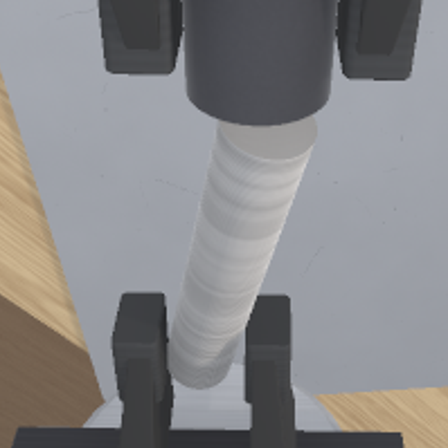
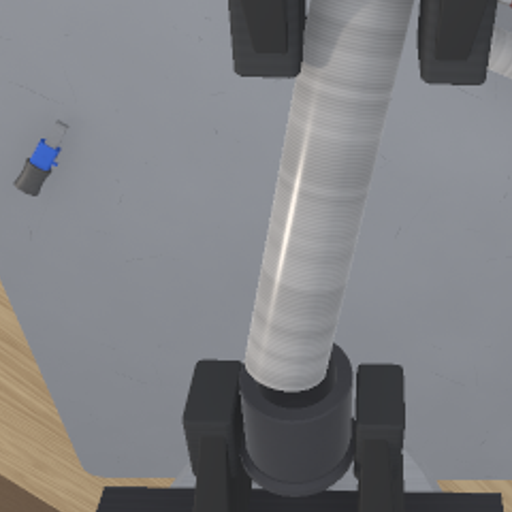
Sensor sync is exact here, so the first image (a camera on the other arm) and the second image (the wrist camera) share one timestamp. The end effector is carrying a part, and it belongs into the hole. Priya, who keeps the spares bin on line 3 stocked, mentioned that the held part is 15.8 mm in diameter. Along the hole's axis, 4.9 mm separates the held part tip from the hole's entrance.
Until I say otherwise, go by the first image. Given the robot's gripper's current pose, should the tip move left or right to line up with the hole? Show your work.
Tip at [268, 122], hole at [258, 89]
Gap along the axis ≈ 4.9 mm
Pushed straight in, it lands at [269, 94]
Its miss has a component of 11.5 px right
Scale that way ≈ 6.46 px/mm
Offset = 11.5 / 6.46 = 1.8 mm
So: left
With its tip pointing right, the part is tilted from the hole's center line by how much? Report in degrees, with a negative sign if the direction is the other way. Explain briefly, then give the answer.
Tip at [268, 122]
50 mm back along its center line: [219, 286]
If it were straight, that would be at [262, 338]
The difference has a component of 44.4 px left
At about 4.96 px/mm, that's 44.4 / 4.96 = 9.0 mm
Its back end leans asin(9.0 / 50) = 10° that way, so its tip points right
So: 10
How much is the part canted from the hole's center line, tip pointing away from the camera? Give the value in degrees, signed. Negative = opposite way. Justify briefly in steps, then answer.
Tip at [268, 122]
50 mm back along its center line: [219, 286]
If it were straight, that would be at [262, 338]
The difference has a component of 43.0 px farther from the camera
At about 3.62 px/mm, that's 43.0 / 3.62 = 11.9 mm
Its back end leans asin(11.9 / 50) = 14° that way, so its tip points closer to the camera
So: -14
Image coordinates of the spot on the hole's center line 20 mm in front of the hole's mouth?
[256, 191]
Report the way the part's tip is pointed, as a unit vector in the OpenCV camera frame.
[0.20, -0.64, -0.74]
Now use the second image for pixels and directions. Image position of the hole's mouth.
[296, 374]
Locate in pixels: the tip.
[285, 363]
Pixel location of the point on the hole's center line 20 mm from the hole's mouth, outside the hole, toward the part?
[293, 303]
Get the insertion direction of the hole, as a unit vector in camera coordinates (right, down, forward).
[-0.05, 0.80, 0.60]
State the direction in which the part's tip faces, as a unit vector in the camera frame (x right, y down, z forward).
[-0.22, 0.90, 0.38]
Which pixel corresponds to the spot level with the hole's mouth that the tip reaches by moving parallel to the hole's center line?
[286, 380]
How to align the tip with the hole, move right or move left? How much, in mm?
right, 2.0 mm
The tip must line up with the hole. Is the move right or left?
right
